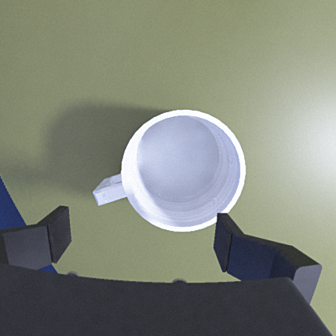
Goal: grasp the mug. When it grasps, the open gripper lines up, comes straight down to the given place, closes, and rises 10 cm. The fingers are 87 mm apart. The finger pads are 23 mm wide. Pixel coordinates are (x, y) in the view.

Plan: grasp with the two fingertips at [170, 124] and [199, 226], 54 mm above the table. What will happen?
A finger hits the mug on the way in.
